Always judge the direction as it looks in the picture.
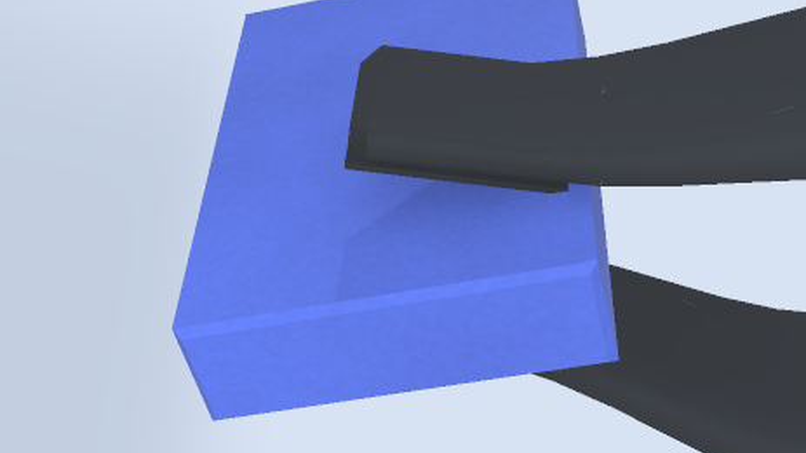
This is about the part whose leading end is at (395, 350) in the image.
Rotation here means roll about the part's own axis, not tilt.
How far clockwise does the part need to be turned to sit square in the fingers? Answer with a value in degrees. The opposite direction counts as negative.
19
